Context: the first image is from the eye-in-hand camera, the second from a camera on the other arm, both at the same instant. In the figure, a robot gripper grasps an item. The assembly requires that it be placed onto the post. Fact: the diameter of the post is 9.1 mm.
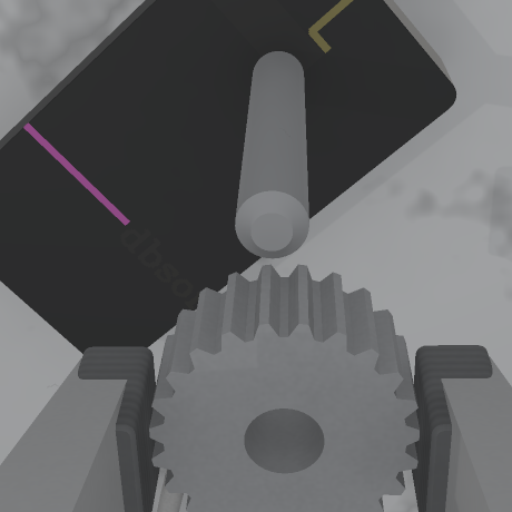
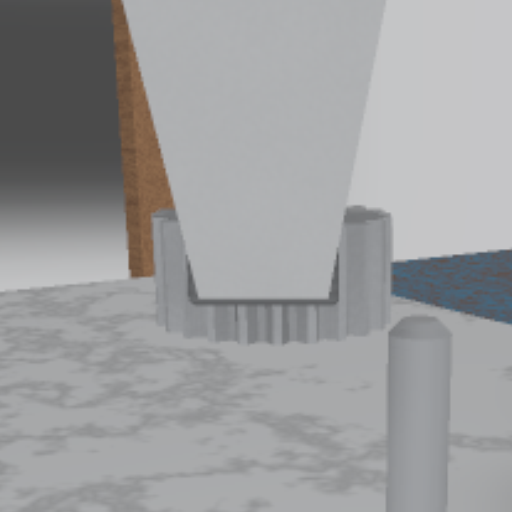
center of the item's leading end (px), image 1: [284, 374]
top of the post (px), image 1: [271, 232]
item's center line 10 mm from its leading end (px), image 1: [284, 419]
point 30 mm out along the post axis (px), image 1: [266, 366]
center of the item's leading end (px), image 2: [275, 319]
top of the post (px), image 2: [420, 319]
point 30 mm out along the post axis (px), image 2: [424, 95]
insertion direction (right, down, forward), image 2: [-0.01, 0.94, 0.34]
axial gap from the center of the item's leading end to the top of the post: 0.1 mm
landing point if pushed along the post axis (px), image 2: [275, 320]
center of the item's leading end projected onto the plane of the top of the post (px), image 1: [284, 373]
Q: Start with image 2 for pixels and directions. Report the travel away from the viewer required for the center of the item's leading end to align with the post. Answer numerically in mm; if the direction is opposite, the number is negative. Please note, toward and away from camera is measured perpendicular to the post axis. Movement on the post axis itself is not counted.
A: +1.7
